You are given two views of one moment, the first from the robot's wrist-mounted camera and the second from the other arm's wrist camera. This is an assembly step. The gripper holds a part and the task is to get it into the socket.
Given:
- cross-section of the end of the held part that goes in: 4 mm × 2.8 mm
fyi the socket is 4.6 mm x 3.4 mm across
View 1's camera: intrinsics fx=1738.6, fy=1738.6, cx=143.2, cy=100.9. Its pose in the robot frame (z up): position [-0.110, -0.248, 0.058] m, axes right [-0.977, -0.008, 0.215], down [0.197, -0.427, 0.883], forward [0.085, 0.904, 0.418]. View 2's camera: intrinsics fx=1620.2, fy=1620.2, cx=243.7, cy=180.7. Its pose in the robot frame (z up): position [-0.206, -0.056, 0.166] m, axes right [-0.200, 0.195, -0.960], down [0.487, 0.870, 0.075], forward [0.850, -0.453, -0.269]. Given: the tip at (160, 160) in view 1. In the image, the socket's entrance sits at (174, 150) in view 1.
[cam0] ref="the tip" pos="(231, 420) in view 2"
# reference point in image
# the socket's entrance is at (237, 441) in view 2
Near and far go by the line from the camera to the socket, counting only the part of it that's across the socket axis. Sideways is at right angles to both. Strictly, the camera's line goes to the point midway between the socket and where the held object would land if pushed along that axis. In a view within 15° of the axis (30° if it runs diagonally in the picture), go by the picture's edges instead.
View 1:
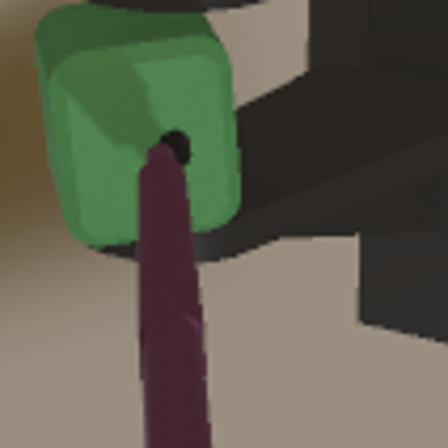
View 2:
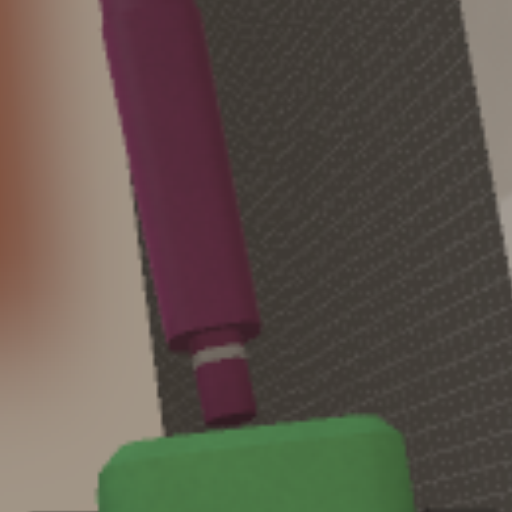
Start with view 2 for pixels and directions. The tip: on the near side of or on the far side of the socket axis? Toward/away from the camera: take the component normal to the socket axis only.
far side
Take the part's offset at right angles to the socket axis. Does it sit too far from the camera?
Yes.
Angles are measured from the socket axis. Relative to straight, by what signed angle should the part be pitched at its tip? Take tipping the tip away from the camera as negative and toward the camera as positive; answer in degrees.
-8°
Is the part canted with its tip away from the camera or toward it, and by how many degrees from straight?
Tip toward the camera, 8°
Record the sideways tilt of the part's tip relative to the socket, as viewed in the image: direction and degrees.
Right, 4°
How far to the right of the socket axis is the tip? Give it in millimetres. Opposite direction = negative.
-0.2
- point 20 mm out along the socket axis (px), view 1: (213, 237)
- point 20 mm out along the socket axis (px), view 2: (202, 180)
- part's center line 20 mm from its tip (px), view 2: (183, 181)
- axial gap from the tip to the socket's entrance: 1.9 mm
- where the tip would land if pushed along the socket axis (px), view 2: (234, 445)
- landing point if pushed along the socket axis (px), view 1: (157, 153)
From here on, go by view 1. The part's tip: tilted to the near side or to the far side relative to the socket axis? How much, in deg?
0°
